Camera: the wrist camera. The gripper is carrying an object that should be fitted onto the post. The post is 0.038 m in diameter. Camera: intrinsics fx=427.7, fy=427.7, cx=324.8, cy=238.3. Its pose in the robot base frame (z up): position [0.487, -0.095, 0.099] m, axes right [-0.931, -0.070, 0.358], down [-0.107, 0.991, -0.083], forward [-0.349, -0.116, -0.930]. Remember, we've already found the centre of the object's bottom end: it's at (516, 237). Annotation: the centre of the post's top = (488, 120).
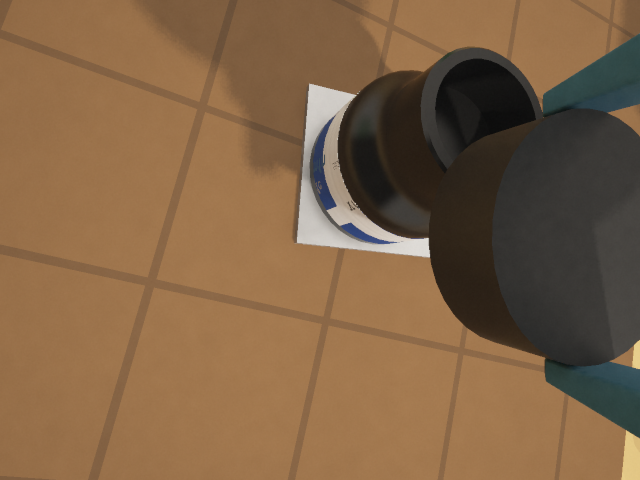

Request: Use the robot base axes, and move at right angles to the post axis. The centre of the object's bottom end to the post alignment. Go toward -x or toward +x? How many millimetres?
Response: 4 mm -x
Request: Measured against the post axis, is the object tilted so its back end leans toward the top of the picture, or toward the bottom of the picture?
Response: down
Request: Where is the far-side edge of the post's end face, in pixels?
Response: (541, 108)
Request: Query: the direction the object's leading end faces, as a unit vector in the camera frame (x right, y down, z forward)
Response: [-0.36, 0.00, 0.93]
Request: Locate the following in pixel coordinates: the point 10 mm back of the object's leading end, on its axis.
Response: (559, 237)
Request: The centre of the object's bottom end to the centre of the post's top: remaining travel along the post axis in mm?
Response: 13 mm
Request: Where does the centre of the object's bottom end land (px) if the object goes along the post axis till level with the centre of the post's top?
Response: (472, 242)
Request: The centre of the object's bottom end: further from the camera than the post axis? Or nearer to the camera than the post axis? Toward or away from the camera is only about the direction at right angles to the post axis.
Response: nearer
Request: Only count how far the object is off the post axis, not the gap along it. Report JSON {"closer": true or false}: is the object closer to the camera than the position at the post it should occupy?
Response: {"closer": true}
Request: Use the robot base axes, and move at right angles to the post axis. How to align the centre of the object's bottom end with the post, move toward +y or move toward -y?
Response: -y
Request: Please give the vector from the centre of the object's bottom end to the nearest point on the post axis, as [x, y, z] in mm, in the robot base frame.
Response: [-3.8, -30.4, 0.0]
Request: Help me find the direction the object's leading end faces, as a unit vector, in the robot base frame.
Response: [0.01, -0.08, -1.00]
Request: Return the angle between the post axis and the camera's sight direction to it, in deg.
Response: 46
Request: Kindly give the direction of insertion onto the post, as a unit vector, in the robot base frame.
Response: [0.00, 0.00, -1.00]
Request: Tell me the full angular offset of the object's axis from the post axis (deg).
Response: 5
